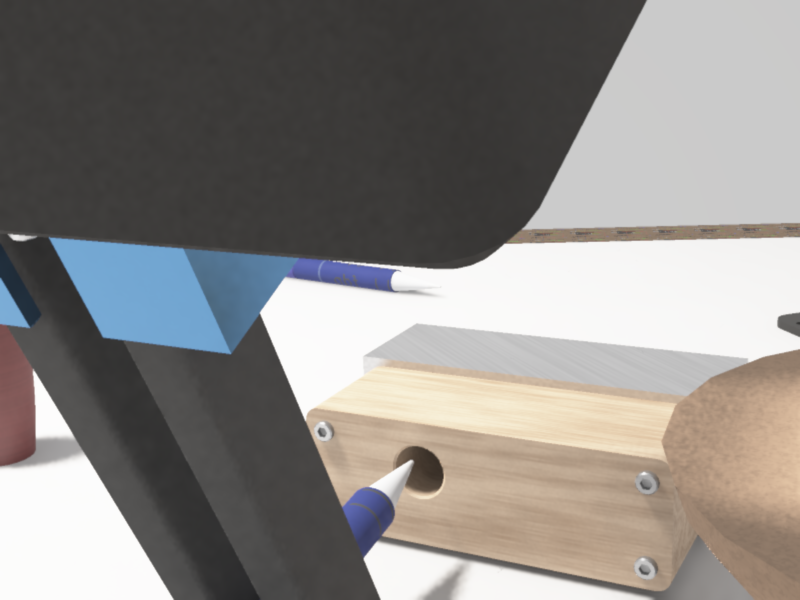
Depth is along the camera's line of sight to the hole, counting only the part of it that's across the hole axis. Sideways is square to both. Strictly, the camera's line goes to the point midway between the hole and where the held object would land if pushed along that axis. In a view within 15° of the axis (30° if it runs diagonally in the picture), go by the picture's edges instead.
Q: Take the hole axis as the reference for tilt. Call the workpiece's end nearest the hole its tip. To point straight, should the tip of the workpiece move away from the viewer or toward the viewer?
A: toward
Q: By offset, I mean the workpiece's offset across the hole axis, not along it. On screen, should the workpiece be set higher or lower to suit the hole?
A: lower
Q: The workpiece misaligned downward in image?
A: No
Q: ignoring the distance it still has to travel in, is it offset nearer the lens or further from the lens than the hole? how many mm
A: nearer the lens, 2.2 mm
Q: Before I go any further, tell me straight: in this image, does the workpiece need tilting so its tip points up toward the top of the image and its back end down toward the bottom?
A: No
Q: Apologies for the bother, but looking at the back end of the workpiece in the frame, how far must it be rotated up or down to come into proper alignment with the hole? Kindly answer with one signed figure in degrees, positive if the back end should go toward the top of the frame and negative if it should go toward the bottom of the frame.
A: +5.6°
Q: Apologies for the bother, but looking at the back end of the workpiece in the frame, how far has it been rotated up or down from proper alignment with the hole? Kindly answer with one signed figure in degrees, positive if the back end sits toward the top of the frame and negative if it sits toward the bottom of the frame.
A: -5.6°
